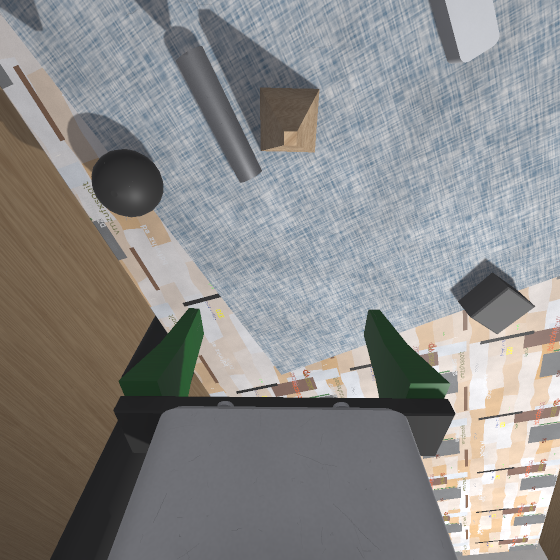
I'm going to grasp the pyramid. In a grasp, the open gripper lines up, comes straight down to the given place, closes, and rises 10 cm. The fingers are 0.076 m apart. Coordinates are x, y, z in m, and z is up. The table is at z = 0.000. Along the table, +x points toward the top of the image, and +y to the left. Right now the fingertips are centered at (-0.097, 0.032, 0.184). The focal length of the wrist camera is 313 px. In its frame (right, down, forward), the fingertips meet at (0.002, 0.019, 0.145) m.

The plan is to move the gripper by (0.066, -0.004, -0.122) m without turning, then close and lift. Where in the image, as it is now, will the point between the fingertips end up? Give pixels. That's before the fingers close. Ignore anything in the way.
(291, 130)

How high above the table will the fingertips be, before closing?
0.061 m

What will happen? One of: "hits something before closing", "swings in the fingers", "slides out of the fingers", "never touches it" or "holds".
holds

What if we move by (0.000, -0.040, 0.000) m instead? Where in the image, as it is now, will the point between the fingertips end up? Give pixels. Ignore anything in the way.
(370, 322)

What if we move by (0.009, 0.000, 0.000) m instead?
(283, 305)

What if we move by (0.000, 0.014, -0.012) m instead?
(255, 306)

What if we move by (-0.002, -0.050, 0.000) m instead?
(390, 325)
